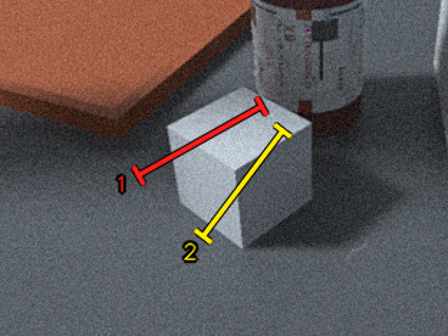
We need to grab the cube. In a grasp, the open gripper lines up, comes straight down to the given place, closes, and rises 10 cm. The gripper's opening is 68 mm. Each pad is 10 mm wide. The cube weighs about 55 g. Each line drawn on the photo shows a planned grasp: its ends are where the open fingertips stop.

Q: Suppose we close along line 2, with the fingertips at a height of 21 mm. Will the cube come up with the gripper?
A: Yes
